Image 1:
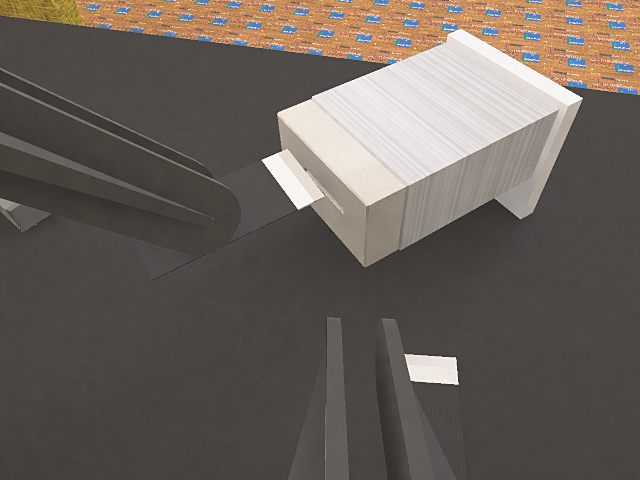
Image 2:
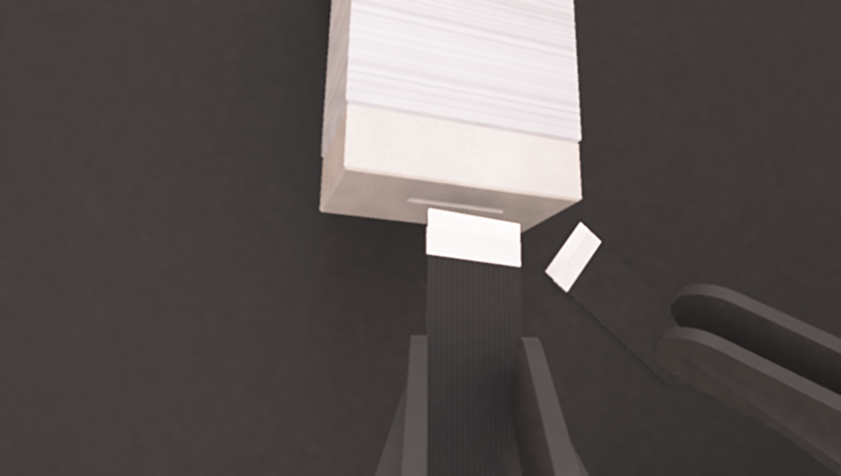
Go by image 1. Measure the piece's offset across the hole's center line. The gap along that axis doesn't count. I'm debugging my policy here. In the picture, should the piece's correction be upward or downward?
Downward

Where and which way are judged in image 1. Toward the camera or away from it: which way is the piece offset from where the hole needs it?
Toward

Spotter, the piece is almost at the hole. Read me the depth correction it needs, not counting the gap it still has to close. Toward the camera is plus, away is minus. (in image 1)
-8.0 mm

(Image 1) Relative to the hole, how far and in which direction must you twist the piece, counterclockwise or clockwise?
Twist it 8° counterclockwise.

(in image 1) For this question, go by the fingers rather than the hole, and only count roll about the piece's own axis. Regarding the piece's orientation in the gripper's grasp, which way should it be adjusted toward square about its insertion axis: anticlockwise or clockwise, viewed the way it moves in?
Anticlockwise
